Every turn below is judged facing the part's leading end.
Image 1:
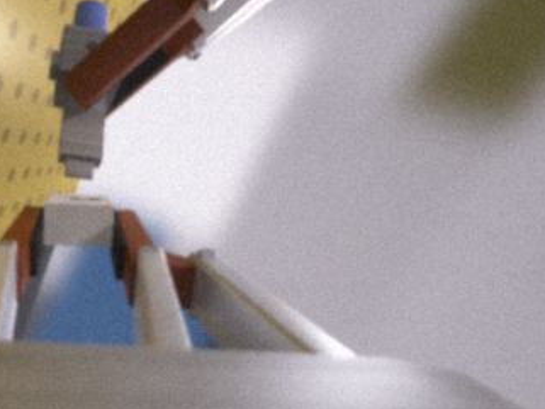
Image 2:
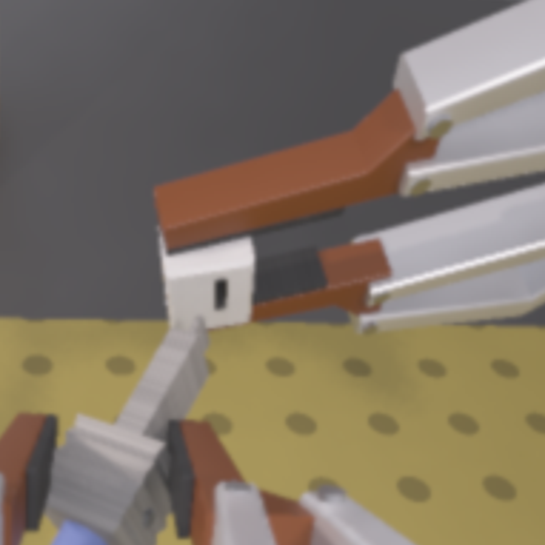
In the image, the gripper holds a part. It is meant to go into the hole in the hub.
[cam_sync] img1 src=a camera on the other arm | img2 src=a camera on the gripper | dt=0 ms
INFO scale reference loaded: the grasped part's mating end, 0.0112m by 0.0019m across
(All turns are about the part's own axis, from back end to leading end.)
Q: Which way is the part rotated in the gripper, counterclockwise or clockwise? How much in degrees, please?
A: 19° clockwise
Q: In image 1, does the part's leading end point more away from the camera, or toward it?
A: Toward
